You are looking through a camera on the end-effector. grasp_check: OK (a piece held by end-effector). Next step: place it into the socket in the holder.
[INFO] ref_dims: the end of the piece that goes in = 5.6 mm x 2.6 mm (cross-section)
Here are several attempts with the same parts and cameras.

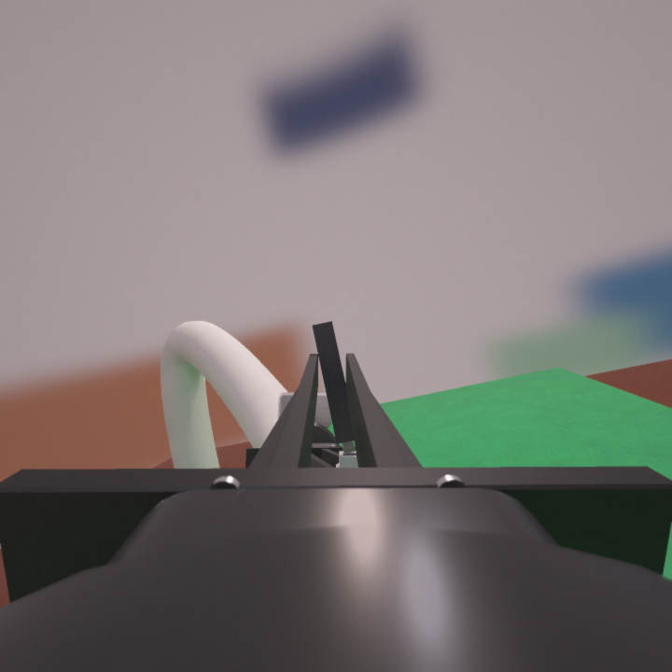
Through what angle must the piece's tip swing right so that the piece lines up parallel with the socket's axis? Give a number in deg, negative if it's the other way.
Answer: -13

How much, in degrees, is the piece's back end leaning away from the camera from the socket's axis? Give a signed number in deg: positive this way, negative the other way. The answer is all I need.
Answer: 12

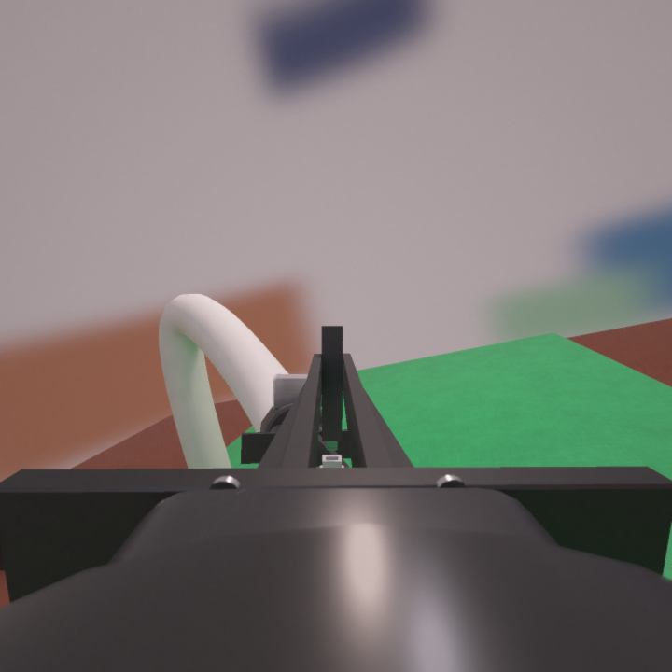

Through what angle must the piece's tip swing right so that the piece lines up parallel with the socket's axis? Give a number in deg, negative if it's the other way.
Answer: 0

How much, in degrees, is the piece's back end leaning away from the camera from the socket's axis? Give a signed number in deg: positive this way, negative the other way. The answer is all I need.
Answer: 0

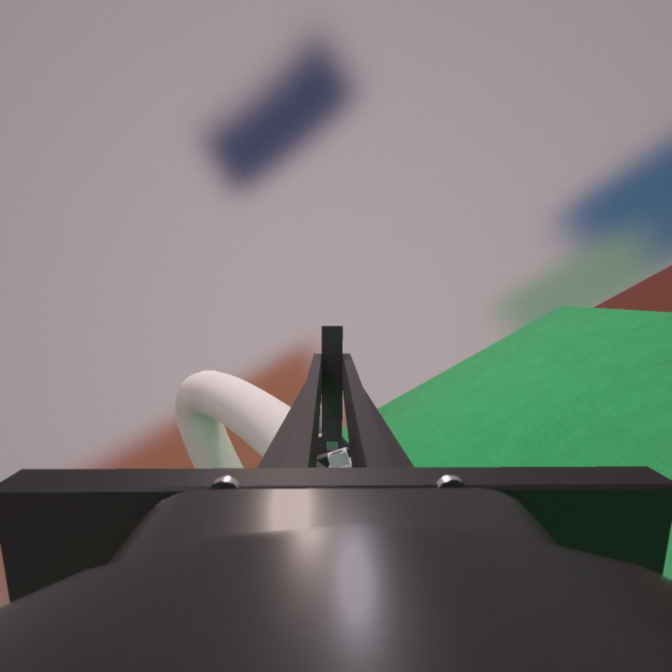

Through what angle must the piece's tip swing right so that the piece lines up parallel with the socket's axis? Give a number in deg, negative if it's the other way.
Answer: 17

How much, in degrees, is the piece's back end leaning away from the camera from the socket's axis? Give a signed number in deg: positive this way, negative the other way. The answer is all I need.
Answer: -11

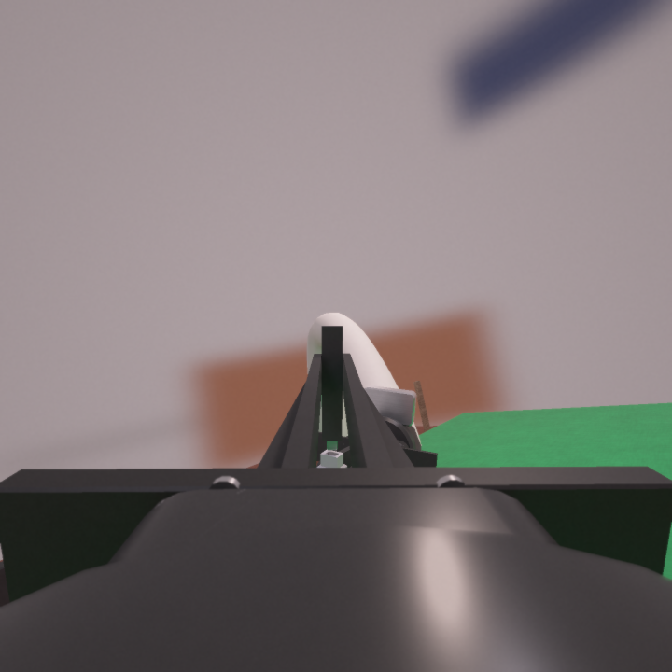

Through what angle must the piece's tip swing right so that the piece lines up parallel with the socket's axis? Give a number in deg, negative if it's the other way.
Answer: 0

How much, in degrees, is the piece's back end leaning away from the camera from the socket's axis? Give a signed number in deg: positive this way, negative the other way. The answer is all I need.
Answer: -5
